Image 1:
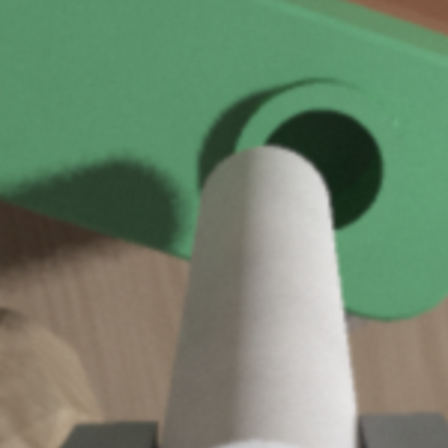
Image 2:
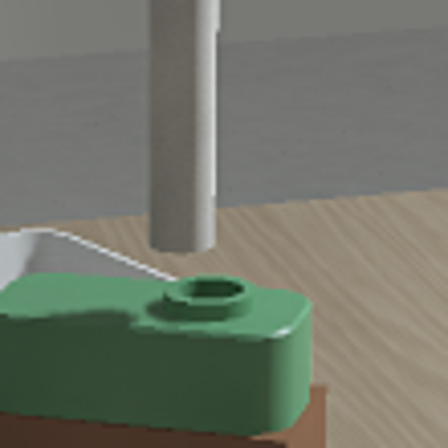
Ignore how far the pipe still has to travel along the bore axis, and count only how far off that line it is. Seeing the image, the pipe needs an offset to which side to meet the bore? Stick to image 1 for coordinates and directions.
The right
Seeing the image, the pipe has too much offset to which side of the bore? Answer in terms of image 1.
The left
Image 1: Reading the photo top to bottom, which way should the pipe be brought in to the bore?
Toward the top
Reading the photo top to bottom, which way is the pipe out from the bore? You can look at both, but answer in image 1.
Toward the bottom
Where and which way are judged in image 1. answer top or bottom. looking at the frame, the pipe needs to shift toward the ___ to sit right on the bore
top
